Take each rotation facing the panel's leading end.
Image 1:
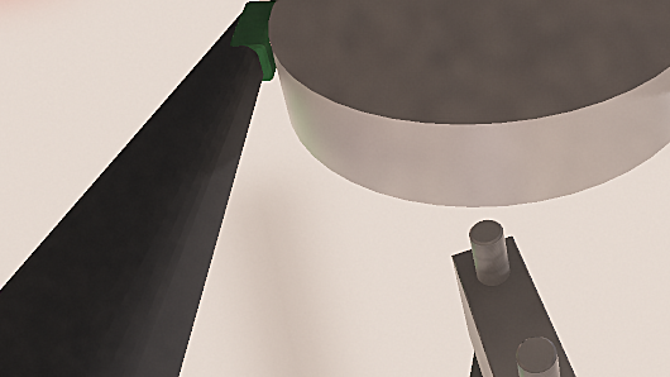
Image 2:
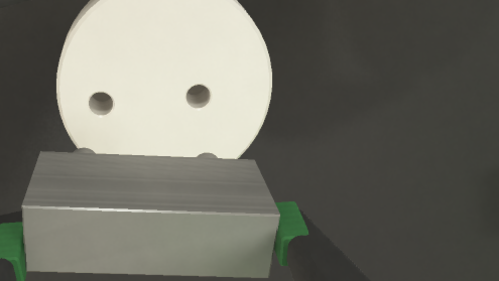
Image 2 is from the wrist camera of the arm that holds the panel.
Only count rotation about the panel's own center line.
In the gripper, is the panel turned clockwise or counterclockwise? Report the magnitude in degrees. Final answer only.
7° counterclockwise

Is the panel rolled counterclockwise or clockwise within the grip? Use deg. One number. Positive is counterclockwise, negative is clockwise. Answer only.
7
